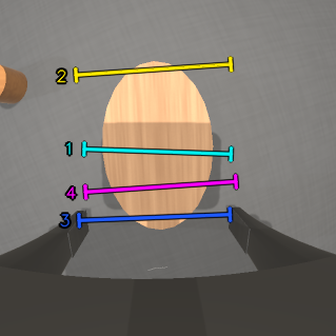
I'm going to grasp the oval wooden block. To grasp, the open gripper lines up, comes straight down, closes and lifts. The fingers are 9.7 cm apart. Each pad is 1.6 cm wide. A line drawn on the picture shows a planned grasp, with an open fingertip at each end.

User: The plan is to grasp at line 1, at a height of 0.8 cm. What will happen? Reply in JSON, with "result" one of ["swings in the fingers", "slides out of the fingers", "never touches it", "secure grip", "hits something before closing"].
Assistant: {"result": "secure grip"}
